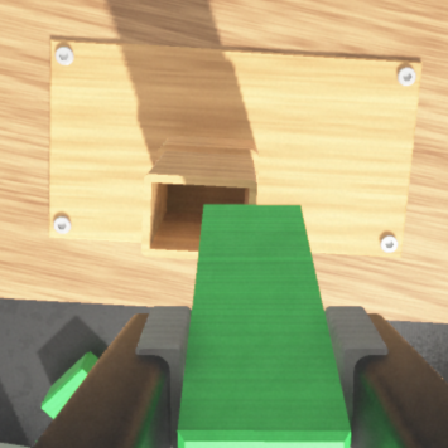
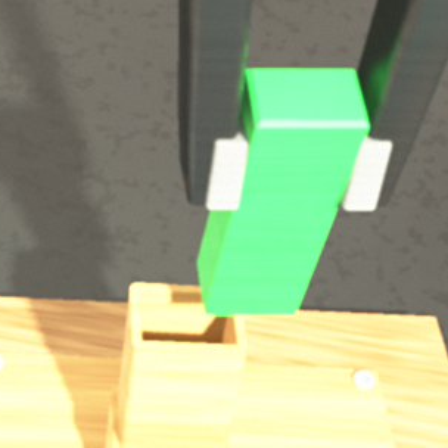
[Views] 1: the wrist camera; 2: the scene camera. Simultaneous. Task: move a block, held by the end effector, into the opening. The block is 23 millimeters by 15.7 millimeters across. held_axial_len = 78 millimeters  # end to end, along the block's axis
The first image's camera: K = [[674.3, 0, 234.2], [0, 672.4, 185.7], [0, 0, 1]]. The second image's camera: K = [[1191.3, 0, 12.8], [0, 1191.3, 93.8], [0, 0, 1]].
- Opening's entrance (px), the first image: (198, 218)
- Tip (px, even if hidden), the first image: (252, 232)
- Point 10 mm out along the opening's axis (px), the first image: (196, 228)
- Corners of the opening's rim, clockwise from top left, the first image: (151, 182), (249, 187), (245, 254), (149, 249)
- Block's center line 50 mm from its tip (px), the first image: (257, 357)
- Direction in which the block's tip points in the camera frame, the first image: [0.00, -0.37, 0.93]
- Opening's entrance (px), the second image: (187, 317)
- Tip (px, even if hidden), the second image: (244, 290)
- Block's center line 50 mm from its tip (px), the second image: (281, 174)
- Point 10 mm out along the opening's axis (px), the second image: (191, 291)
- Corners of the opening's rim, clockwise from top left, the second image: (138, 289), (231, 293), (238, 346), (140, 341)
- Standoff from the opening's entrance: 11 mm
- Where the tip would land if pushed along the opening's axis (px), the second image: (238, 319)
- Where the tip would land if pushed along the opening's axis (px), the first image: (251, 221)
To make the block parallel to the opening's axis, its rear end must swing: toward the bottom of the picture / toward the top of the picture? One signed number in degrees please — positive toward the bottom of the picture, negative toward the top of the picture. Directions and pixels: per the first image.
-11
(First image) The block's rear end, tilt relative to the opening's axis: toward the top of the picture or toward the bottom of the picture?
Down
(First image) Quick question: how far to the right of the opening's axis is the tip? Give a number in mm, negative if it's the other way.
14
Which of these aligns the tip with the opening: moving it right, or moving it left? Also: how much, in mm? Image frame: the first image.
Left, 14 mm
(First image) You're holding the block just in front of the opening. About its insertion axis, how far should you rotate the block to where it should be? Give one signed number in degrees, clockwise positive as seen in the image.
+3°
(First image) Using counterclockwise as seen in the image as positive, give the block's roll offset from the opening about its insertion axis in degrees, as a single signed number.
3
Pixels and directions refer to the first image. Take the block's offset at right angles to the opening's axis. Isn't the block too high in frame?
No
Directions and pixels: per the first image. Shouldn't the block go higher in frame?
Yes
